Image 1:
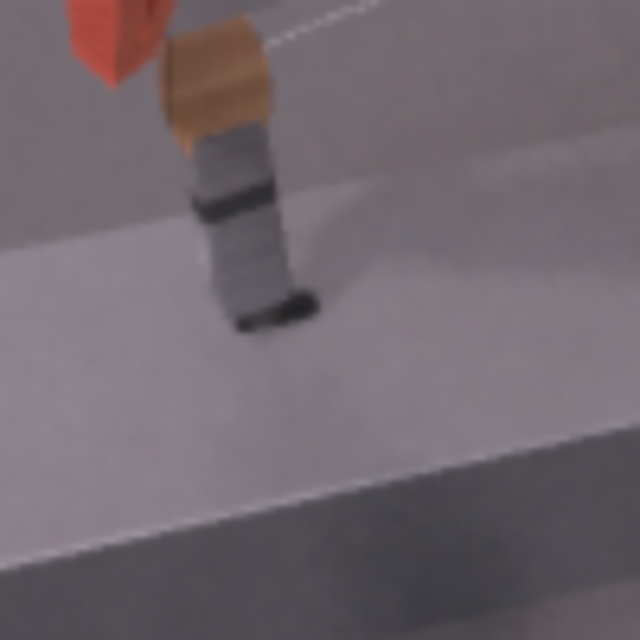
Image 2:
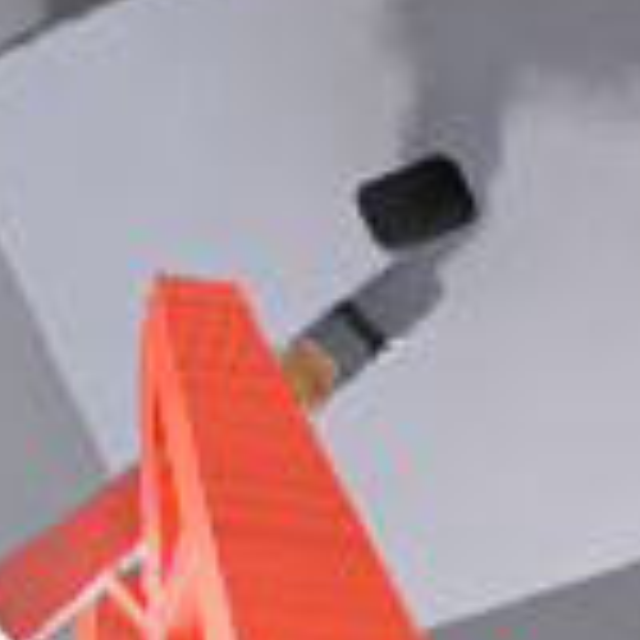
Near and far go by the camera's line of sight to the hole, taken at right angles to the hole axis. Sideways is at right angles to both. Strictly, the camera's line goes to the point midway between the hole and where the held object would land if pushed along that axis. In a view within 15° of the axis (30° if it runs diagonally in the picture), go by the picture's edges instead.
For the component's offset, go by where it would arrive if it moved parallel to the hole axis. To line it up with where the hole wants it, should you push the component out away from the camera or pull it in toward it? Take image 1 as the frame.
Push out
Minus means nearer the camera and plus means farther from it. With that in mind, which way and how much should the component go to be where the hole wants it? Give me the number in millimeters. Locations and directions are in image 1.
+4.3 mm
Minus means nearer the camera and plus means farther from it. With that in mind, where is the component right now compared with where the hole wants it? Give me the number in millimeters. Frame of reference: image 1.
-4.3 mm
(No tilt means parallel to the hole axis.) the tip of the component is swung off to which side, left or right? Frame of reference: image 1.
left
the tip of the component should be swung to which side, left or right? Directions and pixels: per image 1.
right
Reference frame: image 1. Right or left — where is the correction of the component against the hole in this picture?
Right
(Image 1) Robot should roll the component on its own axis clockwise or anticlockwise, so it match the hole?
clockwise
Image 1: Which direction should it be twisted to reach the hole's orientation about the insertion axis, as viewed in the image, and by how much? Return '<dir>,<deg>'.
clockwise,19
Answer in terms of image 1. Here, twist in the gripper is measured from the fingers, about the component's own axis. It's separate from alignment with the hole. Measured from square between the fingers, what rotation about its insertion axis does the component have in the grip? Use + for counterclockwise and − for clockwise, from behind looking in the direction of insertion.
-26°
